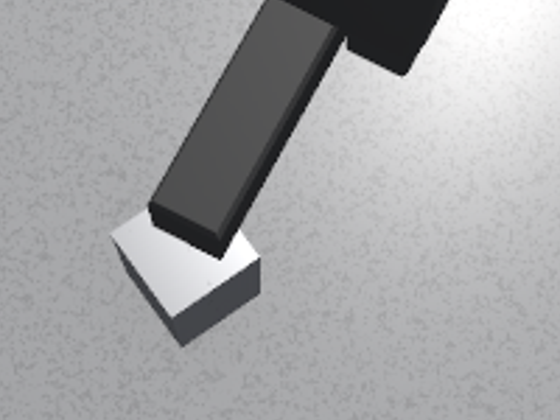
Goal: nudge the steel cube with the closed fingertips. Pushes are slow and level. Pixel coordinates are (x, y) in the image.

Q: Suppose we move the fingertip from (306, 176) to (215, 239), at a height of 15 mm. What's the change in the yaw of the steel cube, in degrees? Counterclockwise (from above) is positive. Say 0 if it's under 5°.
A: 0
